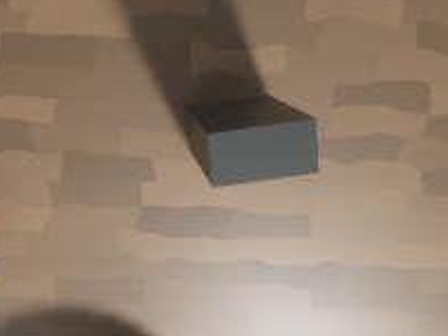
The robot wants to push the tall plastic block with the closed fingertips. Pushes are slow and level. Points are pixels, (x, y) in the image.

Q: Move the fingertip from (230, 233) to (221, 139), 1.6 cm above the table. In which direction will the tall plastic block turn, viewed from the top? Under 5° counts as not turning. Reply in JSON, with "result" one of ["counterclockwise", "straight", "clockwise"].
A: {"result": "clockwise"}
